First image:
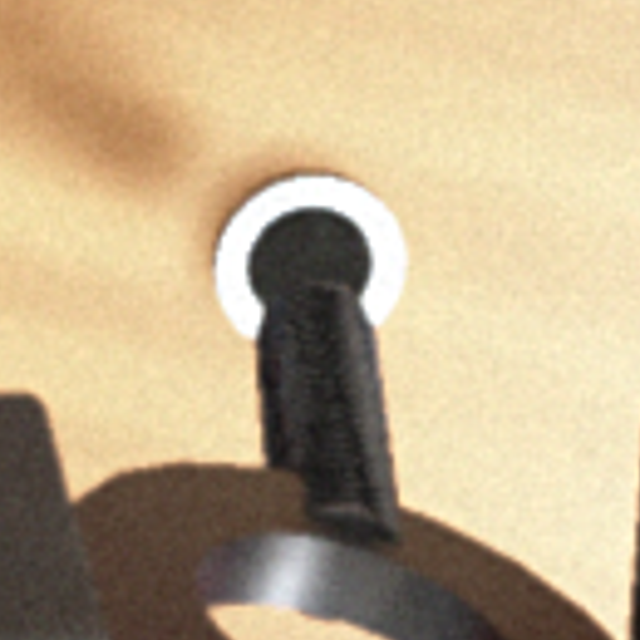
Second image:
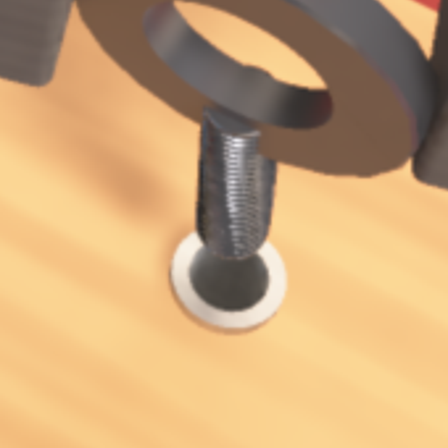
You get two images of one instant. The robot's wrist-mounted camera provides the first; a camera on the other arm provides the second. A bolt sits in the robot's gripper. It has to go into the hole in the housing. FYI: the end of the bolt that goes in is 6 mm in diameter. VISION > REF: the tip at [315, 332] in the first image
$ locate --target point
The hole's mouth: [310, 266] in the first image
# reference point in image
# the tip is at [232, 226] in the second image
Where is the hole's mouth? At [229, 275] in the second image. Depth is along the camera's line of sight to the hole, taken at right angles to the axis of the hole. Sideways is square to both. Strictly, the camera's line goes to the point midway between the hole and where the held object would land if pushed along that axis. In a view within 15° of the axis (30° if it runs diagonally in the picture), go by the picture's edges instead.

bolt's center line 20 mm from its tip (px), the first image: [333, 521]
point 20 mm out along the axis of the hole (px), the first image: [379, 408]
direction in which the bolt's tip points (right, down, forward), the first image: [0.12, -0.42, 0.90]
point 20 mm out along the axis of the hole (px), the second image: [272, 170]
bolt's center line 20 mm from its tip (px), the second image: [241, 123]
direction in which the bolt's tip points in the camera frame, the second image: [0.17, 0.46, 0.87]
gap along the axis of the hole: 9 mm
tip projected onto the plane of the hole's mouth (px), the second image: [213, 273]
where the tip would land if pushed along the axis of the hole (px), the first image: [285, 270]

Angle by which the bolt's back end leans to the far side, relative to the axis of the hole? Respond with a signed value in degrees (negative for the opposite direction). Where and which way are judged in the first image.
+1
